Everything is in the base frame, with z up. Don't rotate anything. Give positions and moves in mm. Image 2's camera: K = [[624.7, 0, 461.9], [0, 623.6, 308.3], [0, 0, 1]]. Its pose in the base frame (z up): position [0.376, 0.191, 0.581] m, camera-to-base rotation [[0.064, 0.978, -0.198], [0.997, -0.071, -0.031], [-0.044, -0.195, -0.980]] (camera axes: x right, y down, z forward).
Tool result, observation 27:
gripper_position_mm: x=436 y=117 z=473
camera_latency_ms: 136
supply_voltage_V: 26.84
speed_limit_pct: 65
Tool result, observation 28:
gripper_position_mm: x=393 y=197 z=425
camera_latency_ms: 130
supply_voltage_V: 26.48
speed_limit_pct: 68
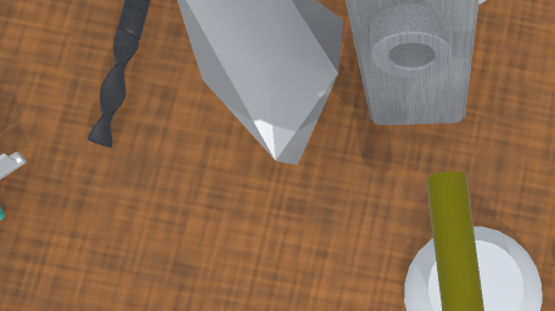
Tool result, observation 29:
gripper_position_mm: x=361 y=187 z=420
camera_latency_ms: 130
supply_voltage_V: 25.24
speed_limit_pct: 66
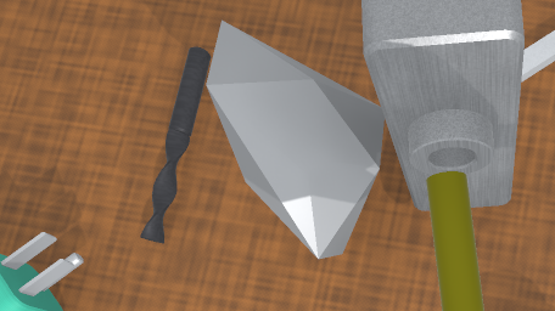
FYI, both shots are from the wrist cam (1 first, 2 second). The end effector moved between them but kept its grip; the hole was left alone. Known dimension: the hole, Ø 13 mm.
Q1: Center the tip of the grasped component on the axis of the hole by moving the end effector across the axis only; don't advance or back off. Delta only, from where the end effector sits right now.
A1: x=0 y=2 z=-3
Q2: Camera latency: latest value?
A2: 130 ms
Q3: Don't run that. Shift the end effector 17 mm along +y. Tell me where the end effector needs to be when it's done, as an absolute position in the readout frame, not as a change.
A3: x=361 y=204 z=420
